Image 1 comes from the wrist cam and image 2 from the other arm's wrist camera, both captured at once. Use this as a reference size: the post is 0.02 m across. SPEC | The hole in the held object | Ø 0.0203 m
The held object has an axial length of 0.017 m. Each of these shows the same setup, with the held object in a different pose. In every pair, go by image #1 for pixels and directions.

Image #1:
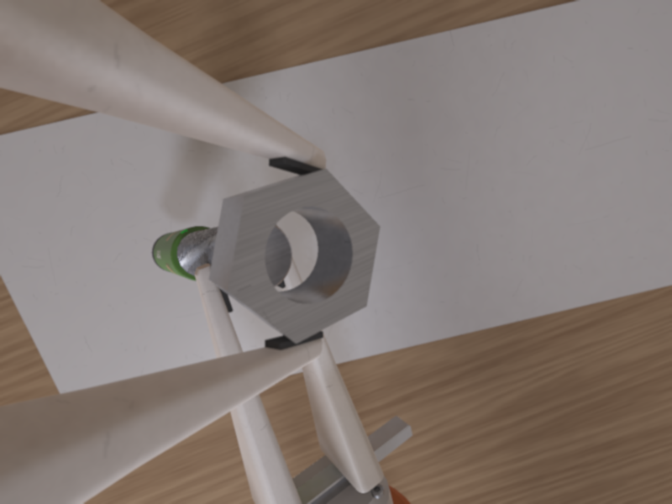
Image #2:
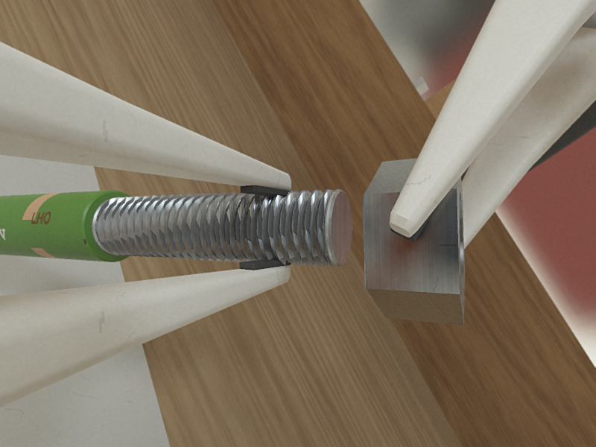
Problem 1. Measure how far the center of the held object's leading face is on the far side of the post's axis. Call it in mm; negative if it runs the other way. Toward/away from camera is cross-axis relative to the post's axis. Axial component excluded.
+2

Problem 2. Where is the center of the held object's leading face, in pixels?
(281, 250)

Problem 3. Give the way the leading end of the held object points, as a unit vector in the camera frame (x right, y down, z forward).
[-0.49, -0.06, 0.87]

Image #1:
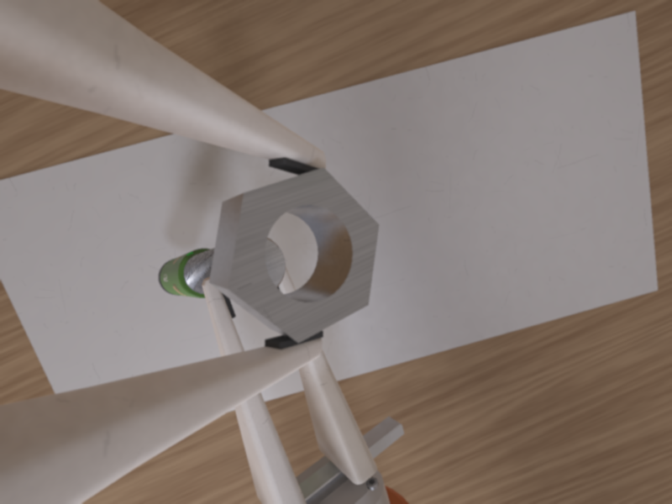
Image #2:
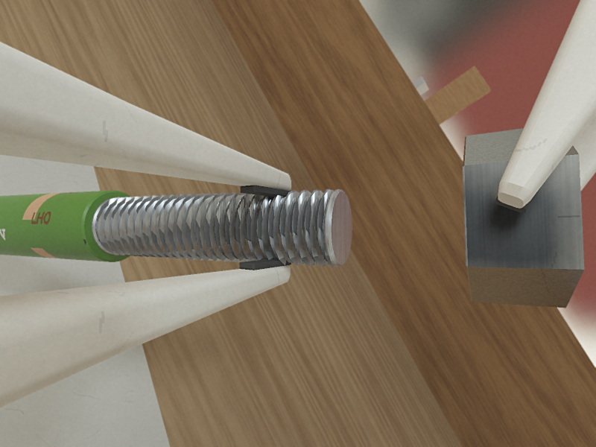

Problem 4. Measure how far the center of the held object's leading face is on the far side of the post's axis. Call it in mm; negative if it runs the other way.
-3

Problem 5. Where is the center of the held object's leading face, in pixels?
(281, 253)

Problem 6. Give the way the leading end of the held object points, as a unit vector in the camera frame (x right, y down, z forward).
[-0.49, 0.00, 0.87]
